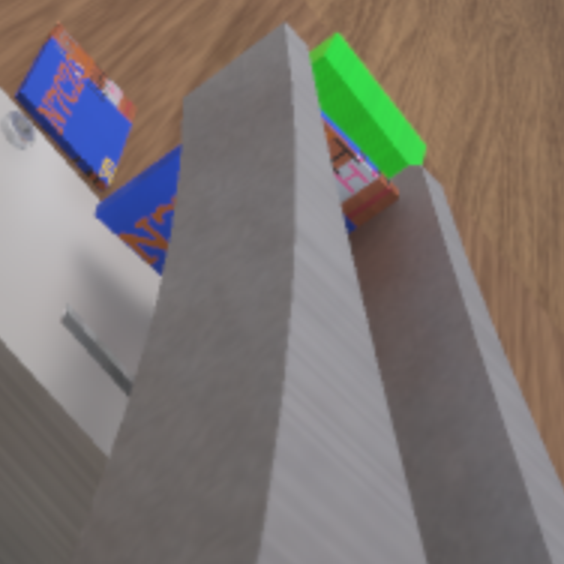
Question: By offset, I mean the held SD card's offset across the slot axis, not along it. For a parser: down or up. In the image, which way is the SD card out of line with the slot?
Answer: up

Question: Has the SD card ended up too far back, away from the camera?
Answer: Yes

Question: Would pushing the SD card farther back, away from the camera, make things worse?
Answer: Yes

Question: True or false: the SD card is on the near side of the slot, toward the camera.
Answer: False

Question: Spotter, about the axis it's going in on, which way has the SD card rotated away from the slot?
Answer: Counterclockwise

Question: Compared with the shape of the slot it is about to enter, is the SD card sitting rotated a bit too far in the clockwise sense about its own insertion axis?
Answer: No

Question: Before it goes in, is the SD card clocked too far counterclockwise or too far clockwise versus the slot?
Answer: counterclockwise
